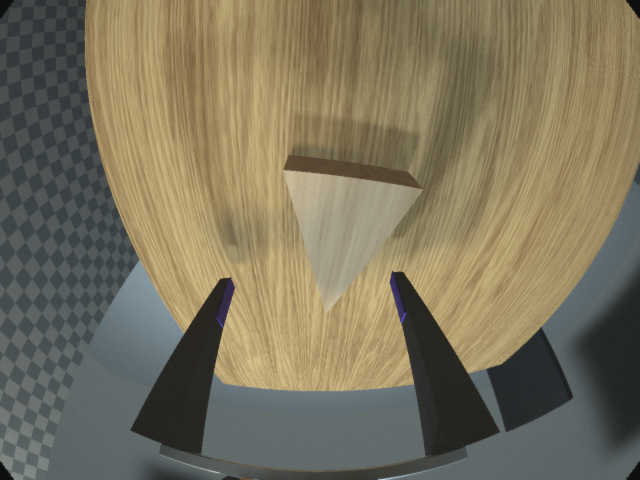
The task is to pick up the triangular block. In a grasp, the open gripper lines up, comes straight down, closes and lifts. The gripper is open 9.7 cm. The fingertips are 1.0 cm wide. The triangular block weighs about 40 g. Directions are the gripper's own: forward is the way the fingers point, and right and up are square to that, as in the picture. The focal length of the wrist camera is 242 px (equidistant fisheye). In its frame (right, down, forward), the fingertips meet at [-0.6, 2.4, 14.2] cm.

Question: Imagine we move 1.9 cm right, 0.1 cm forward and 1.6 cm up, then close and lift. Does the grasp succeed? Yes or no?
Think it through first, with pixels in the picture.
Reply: Open fingertips: [257, 261] and [424, 253]
Their height above the table: 1.8 cm
Way in: clear.
The fingers overlap it by 0.4 cm from their tips.
Width at the pads: 3.4 cm
Once gripped, the pads press on it about 20° from head-on.
Weight: about 40 g
Center of mass: [342, 225], 1.6 cm horizontally from the middle of where it's gripped
The pads can hold that.
Answer: Yes
